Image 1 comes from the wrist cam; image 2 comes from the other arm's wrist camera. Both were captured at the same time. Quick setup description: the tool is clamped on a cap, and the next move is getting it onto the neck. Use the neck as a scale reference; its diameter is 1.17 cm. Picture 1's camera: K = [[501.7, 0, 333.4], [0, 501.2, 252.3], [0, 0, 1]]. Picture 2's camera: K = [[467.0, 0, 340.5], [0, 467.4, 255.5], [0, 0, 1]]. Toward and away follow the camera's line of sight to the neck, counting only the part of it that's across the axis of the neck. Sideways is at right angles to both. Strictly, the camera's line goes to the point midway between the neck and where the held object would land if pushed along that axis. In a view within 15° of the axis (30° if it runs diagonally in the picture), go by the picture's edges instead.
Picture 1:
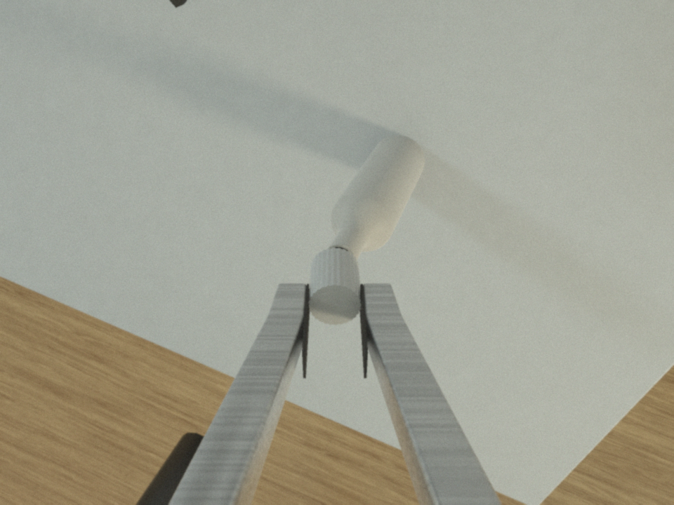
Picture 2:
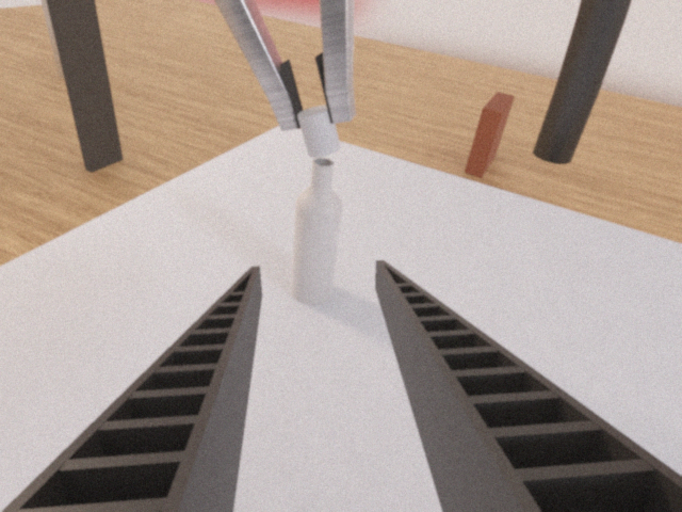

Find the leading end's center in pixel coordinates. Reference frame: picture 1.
(334, 267)
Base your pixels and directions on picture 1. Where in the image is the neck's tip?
(340, 257)
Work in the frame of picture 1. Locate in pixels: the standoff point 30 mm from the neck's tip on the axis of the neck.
(310, 308)
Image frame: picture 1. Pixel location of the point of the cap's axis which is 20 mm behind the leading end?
(334, 303)
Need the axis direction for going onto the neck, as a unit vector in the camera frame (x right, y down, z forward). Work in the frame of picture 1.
[0.34, -0.55, 0.77]
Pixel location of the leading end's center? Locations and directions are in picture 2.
(324, 150)
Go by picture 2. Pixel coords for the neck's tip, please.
(323, 162)
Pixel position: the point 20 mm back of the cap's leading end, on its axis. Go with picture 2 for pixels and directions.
(314, 112)
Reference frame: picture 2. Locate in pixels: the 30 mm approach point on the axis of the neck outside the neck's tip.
(328, 105)
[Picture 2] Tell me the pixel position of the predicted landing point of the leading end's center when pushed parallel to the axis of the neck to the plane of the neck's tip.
(323, 162)
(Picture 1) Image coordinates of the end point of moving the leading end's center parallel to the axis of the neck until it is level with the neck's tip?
(340, 257)
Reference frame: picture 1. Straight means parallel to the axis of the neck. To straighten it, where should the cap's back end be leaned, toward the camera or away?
It should be leaned away from the camera.
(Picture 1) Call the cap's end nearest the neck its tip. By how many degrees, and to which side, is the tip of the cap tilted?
18° to the left
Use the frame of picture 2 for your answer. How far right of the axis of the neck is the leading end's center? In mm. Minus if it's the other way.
0
